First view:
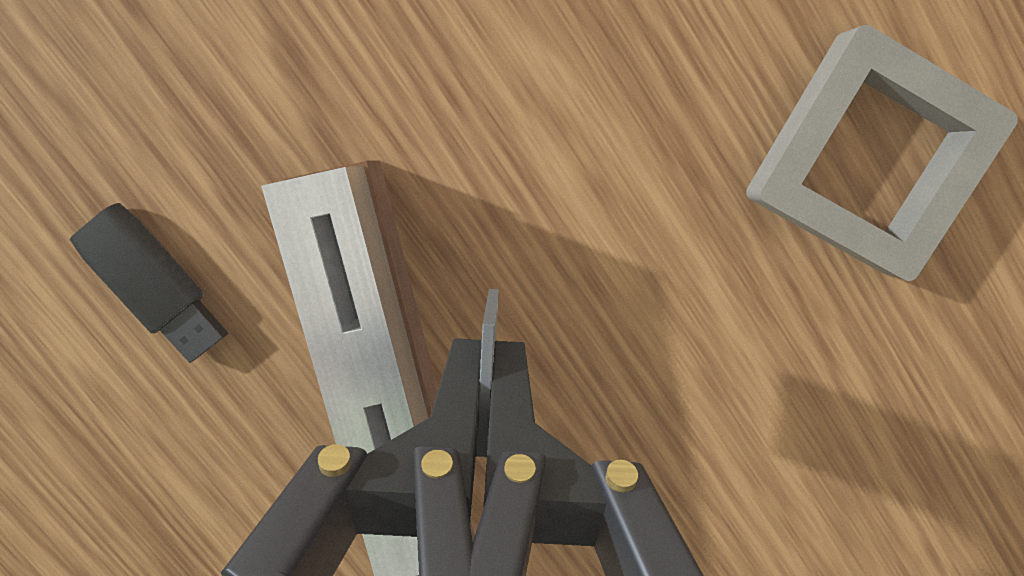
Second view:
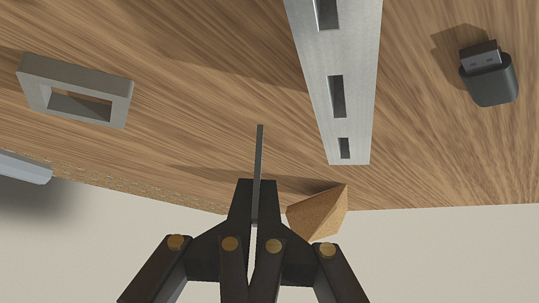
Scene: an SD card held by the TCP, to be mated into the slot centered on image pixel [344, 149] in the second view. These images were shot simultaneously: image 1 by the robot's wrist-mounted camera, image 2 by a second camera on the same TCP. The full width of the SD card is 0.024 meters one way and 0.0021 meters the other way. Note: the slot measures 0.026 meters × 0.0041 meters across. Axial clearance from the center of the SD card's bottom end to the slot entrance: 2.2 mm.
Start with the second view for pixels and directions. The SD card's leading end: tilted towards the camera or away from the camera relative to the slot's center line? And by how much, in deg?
Towards, 1°
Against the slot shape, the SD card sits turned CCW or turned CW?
CW
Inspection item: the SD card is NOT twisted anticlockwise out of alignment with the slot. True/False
True
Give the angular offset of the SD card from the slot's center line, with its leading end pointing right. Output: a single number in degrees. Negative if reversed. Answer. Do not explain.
-1
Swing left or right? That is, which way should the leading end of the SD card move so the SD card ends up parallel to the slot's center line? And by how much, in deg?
Right, 1°
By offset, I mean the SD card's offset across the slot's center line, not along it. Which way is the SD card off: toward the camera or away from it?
Toward the camera, 16.6 mm.
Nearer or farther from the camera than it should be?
nearer
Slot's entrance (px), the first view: (336, 274)
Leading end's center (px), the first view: (491, 342)
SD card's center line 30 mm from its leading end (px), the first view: (485, 388)
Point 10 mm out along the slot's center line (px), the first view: (324, 283)
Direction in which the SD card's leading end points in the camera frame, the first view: [0.00, -0.19, 0.98]
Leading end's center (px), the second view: (260, 136)
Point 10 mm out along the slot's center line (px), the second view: (344, 172)
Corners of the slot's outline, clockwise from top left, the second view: (337, 137), (348, 137), (350, 159), (340, 159)
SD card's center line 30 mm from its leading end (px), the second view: (255, 217)
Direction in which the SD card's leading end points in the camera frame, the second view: [0.05, -0.95, 0.32]
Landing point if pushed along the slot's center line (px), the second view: (260, 131)
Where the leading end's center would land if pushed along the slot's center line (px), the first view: (491, 339)
